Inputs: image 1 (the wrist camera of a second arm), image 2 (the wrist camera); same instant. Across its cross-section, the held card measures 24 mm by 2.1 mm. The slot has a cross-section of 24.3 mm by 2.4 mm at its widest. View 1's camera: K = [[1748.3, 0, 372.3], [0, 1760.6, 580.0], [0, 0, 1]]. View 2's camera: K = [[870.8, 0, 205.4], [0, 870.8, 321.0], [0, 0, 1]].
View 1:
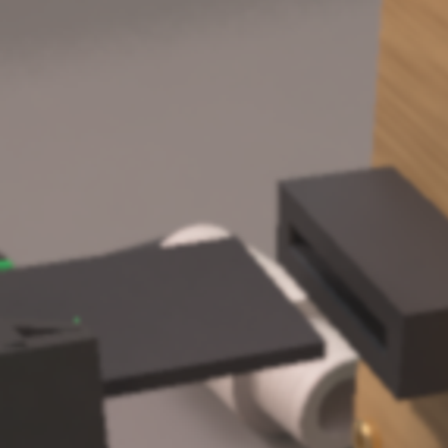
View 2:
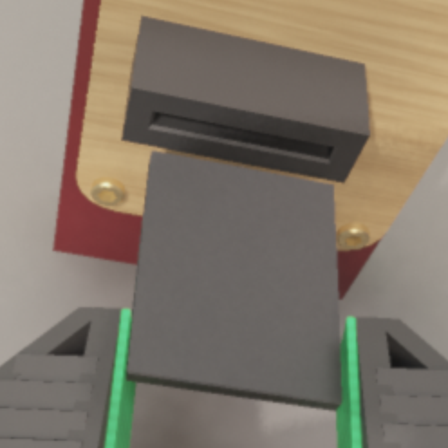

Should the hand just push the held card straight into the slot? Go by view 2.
Yes. It's lined up and straight, so push it straight in.
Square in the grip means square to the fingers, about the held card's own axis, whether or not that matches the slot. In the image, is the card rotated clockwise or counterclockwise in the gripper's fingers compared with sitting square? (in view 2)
clockwise
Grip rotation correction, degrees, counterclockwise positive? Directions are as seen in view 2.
+13°
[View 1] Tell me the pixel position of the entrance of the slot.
(334, 286)
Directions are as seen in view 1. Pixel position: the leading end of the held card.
(280, 294)
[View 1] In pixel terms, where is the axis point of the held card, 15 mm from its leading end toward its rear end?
(140, 317)
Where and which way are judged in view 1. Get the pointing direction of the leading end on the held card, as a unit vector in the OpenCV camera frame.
[0.90, -0.21, 0.37]
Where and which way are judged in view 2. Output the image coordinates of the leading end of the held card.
(242, 172)
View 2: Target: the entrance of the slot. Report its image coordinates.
(243, 138)
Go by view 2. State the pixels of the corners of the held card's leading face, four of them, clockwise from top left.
(151, 149), (333, 183), (328, 194), (148, 160)
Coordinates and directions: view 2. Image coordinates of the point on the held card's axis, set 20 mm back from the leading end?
(237, 301)
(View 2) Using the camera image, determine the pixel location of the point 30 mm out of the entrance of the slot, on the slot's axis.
(237, 330)
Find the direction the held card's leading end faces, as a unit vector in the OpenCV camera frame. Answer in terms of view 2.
[0.05, -0.84, 0.54]
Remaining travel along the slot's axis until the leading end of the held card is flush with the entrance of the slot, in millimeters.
6.0 mm
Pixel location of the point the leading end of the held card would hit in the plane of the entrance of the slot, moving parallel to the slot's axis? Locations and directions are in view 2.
(243, 138)
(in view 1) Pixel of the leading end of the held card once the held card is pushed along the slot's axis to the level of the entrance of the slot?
(334, 285)
